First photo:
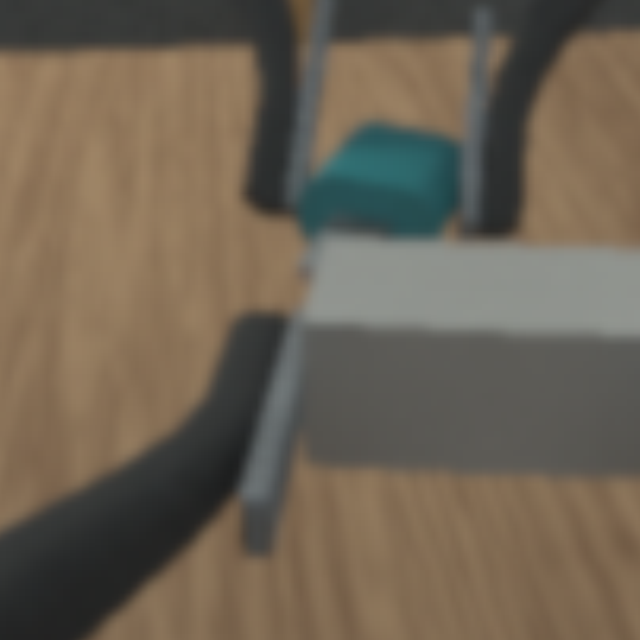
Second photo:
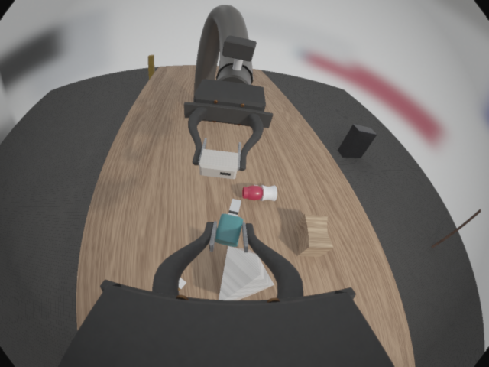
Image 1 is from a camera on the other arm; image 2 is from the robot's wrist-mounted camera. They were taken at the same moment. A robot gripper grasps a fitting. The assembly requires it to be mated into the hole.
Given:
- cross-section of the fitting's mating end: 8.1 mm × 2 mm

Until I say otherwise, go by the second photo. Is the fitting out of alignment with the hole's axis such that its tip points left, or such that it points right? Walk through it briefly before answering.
Tip at [236, 200]
30 mm back along its center line: [228, 230]
If it were straight, that would be at [235, 231]
The difference has a component of 6.4 px left
At about 1.23 px/mm, that's 6.4 / 1.23 = 5.2 mm
Its tail end leans asin(5.2 / 30) = 10° that way, so its tip points right
Final answer: Right

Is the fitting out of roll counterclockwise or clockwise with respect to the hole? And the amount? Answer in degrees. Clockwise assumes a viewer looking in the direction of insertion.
4 degrees counterclockwise

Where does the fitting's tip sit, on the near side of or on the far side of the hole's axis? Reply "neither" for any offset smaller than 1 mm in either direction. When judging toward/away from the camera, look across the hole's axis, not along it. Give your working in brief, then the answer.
The second photo: tip at [236, 200], hole at [225, 173]
The first photo: tip at [326, 278], hole at [424, 294]
Let g be the gap along the axis, d the offset away from the second photo's camera, and s the offset to the right in the second photo
s ≈ 12.5 mm
In the second photo it looks 22.1 mm out along the axis: 0.78 g + 0.62 d - 0.03 s = 22.1
In the first photo it looks 0.2 mm out along the axis: 0.44 g - 0.9 d - 0.04 s = 0.2
Solving: g = 21.2 mm, d = 9.6 mm
Final answer: Far side
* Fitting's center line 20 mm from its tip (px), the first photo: [369, 217]
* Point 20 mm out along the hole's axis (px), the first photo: [434, 220]
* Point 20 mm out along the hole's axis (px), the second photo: [223, 192]
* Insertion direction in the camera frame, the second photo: [0.03, -0.81, 0.58]
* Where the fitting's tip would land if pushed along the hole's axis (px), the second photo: [238, 181]
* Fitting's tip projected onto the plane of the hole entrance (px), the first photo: [304, 360]

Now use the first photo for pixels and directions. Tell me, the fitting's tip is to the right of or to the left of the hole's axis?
Left

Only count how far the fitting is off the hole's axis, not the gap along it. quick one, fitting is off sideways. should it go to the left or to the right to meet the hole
to the right

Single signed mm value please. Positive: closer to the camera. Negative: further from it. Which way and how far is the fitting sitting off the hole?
-11.0
